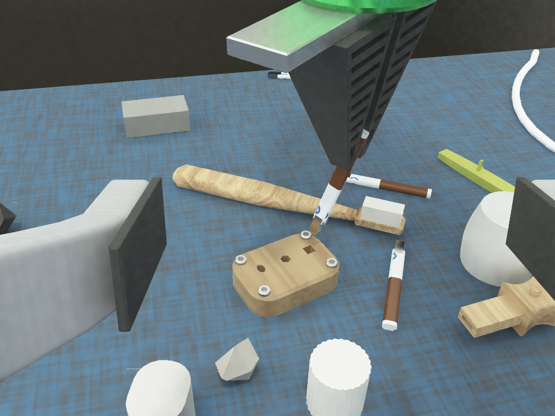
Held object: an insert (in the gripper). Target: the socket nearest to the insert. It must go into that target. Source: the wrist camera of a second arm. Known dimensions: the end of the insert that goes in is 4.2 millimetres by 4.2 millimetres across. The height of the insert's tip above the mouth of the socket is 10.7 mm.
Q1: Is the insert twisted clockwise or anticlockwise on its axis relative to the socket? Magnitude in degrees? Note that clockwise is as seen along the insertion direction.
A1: Hard to tell from this view: probably between 11° anticlockwise and 51° anticlockwise. I'd look again from closer, or from another side.
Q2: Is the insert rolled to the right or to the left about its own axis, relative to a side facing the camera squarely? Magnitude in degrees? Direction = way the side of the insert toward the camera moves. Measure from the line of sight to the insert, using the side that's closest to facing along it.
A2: Hard to tell from this view: probably between 39° left and 0°. I'd look again from closer, or from another side.
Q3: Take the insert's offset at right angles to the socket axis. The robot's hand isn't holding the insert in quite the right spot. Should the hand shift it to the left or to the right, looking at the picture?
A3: It should shift it to the left.
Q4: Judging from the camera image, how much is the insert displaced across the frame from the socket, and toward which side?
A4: 1.3 mm toward the right
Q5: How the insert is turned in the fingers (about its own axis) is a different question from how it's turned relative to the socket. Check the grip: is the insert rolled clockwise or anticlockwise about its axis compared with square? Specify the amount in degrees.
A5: Hard to tell from this view: somewhere between 16° clockwise and 24° anticlockwise. I'd look again from closer, or from another side.
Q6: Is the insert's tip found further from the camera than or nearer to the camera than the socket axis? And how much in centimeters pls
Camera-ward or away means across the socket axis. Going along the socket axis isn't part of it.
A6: 0.05 cm further
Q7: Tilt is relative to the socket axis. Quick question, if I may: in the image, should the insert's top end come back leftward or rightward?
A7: It should come back 16° leftward.
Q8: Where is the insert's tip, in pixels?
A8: (313, 232)
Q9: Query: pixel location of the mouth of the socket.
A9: (309, 249)
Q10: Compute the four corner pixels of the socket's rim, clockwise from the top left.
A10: (302, 248), (310, 245), (315, 250), (307, 254)
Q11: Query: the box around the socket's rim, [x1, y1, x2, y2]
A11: [302, 245, 315, 254]
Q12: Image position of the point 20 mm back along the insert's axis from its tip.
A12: (328, 200)
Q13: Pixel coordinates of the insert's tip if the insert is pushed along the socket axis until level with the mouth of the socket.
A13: (311, 249)
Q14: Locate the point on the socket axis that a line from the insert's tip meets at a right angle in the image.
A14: (310, 233)
